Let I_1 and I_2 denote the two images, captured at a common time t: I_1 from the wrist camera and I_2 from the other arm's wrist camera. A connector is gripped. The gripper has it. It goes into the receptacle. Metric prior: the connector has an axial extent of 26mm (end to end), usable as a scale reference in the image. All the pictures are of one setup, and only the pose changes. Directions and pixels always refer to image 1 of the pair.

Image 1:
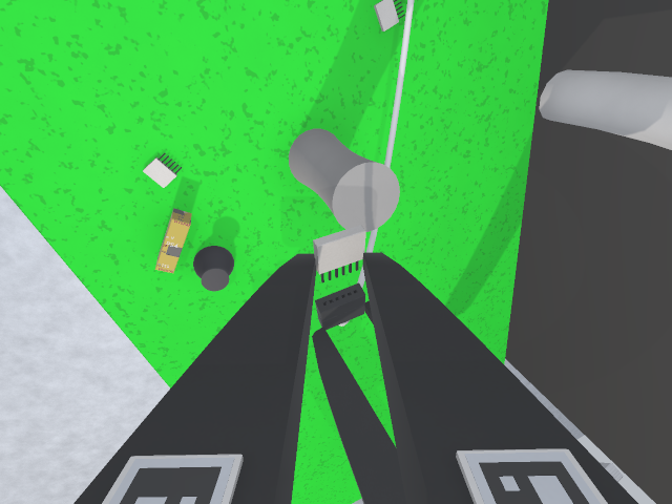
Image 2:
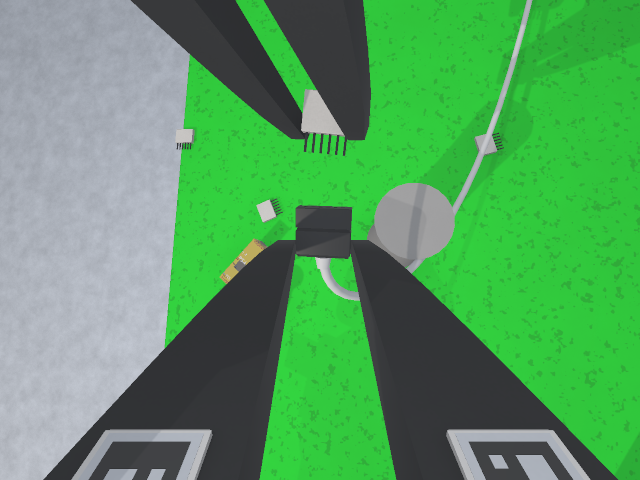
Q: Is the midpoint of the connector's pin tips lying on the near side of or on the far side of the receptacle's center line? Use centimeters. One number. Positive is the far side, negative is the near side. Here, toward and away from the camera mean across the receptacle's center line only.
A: -0.2

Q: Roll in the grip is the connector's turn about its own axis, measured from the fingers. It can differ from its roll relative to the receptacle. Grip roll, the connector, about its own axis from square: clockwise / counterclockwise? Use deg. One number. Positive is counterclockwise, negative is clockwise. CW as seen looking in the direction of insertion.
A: 24

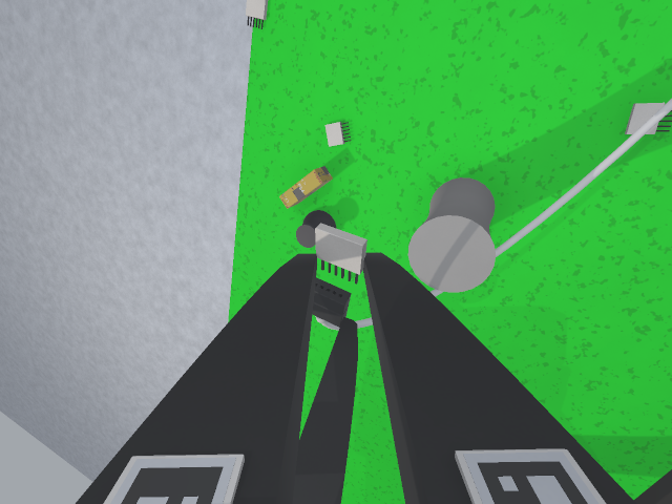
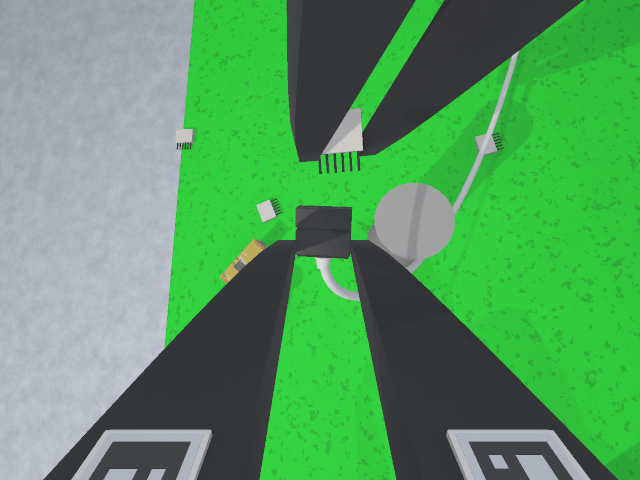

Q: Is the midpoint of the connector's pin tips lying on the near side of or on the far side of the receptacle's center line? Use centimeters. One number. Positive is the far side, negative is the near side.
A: -0.4

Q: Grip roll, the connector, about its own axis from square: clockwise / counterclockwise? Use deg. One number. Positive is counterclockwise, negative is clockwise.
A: -29
